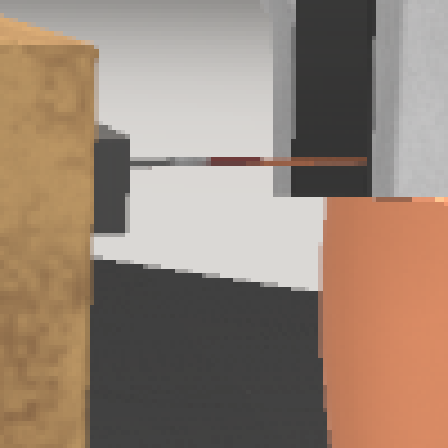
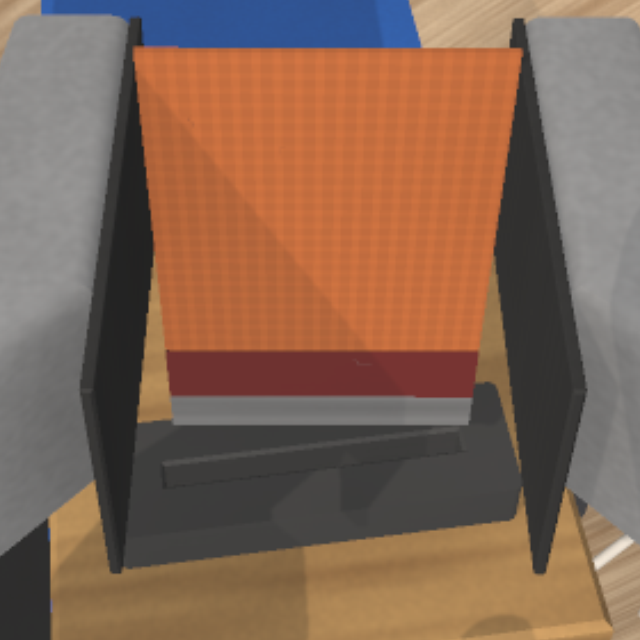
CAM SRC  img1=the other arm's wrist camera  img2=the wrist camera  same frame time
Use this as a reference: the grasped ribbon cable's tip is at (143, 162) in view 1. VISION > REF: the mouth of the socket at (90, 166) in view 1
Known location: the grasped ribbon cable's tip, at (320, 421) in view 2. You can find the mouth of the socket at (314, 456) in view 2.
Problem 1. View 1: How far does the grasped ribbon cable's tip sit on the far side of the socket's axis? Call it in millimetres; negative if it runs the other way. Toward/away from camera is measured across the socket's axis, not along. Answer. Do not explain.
-0.4
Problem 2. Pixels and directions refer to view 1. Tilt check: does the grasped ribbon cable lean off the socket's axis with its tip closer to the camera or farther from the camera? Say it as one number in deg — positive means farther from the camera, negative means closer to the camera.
0
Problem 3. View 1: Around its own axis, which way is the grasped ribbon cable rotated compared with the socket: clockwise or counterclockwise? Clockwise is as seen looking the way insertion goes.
clockwise
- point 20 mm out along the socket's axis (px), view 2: (317, 312)
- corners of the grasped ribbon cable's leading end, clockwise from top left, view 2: (177, 416), (464, 417), (464, 425), (176, 424)
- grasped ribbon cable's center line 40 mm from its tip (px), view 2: (327, 61)
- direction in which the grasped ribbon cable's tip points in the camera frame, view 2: [0.00, 0.72, 0.69]
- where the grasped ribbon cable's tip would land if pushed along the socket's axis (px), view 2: (319, 460)
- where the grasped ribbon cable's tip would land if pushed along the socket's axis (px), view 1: (91, 162)
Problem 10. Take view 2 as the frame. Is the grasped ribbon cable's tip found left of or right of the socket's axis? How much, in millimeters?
right, 0.4 mm
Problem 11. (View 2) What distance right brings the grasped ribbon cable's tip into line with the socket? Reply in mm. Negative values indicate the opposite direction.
-0.4
